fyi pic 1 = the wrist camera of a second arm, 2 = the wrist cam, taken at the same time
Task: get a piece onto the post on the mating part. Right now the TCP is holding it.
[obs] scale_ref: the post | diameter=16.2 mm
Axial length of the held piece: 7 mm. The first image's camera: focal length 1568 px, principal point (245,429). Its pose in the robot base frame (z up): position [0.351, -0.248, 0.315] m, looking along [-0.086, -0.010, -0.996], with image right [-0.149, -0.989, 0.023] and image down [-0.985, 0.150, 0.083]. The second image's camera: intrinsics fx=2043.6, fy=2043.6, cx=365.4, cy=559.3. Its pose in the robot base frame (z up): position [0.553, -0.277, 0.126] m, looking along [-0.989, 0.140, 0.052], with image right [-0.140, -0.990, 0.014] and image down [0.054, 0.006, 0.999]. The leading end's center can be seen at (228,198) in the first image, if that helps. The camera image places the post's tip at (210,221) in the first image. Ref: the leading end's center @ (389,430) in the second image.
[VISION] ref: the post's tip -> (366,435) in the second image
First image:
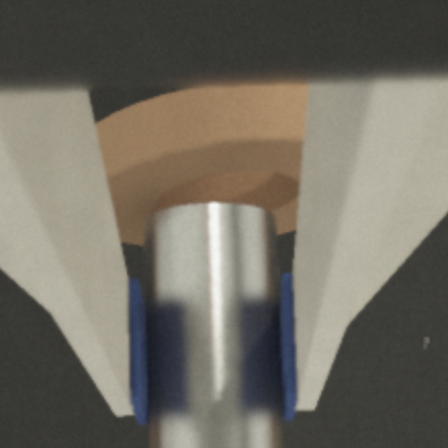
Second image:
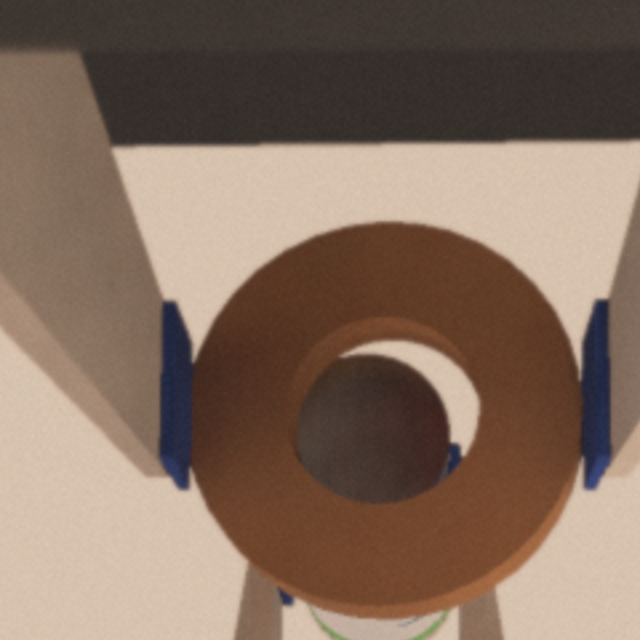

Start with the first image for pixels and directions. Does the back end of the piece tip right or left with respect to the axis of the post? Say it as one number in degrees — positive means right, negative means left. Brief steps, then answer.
Leading end at (228,198)
10 mm back along its center line: (217,120)
If it were straight, that would be at (225,117)
The difference has a component of 8.3 px left
At about 8.22 px/mm, that's 8.3 / 8.22 = 1.0 mm
Its back end leans asin(1.0 / 10) = 6° that way, so its leading end points right
Final answer: -6

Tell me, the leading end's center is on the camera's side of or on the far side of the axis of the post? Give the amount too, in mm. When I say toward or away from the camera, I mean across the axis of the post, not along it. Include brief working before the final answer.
The first image: leading end at (228,198), post at (210,221)
The second image: leading end at (389,430), post at (366,435)
Let g be the gap along the axis, d the offset away from the first image's camera, and s the offset to the right in the first image
s ≈ 2.3 mm
In the first image it looks 2.7 mm out along the axis: 0.97 g - 0.26 d = 2.7
In the second image it looks 0.2 mm out along the axis: 0.22 g + 0.97 d - 0.09 s = 0.2
Solving: g = 2.7 mm, d = -0.2 mm
Final answer: 0.2 mm to the camera's side

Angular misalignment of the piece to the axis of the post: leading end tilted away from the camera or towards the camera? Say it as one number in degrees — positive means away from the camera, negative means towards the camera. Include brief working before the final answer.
Leading end at (228,198)
10 mm back along its center line: (217,120)
If it were straight, that would be at (225,117)
The difference has a component of 1.7 px away from the camera
At about 2.68 px/mm, that's 1.7 / 2.68 = 0.6 mm
Its back end leans asin(0.6 / 10) = 3° that way, so its leading end points towards the camera
Final answer: -3

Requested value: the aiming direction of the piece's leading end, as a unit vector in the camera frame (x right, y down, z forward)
[0.13, 0.97, -0.19]

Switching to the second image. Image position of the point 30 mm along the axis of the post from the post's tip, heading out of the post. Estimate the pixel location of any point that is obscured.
(358,353)

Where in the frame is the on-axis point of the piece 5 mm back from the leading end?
(383,415)

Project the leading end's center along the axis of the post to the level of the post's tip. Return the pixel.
(390,436)

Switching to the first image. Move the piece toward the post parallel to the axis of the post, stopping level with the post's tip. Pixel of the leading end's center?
(228,220)
